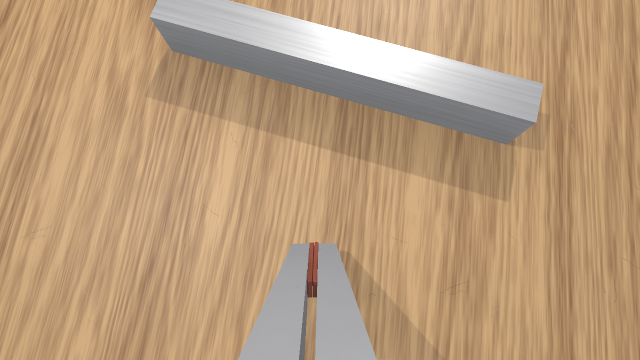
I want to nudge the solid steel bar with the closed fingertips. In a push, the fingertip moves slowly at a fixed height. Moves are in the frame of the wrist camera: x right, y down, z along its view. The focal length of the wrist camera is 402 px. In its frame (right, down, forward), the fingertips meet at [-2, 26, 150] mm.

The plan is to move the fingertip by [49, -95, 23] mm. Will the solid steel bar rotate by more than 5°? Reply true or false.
true

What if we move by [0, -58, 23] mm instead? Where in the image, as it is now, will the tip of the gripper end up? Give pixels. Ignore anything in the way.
[314, 105]
